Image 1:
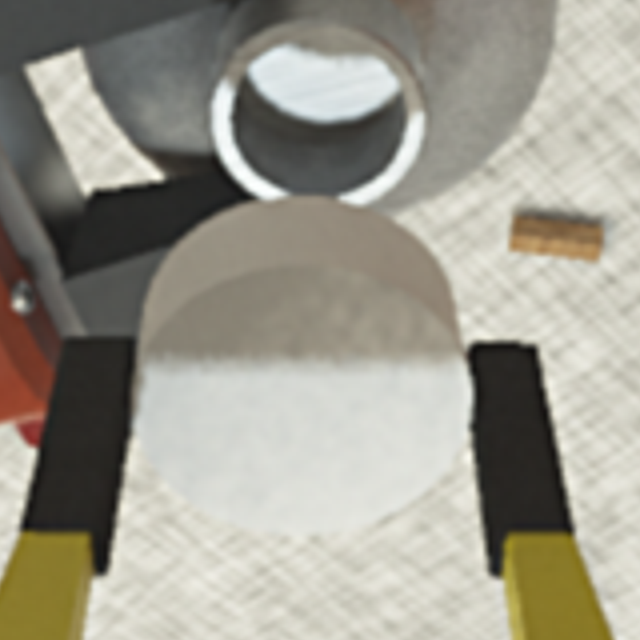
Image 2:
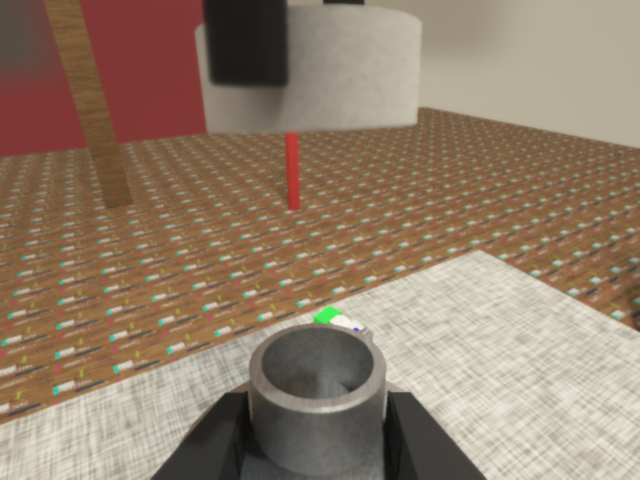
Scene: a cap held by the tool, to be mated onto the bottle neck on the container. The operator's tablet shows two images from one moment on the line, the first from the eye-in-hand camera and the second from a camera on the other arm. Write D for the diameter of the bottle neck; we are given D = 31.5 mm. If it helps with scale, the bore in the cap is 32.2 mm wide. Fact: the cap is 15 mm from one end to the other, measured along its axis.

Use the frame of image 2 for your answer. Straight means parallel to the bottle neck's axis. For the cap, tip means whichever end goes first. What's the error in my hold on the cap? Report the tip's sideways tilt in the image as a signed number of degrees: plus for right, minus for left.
2°
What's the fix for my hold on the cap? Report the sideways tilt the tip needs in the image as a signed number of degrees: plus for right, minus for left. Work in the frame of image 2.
-2°
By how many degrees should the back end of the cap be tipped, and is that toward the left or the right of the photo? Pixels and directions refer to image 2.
2°, toward the right.
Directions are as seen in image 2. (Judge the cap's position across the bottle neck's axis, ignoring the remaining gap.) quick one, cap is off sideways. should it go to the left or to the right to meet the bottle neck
to the right
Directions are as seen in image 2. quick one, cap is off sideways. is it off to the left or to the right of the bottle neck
to the left
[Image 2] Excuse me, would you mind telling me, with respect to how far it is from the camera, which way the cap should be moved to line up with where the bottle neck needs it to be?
Farther from the camera
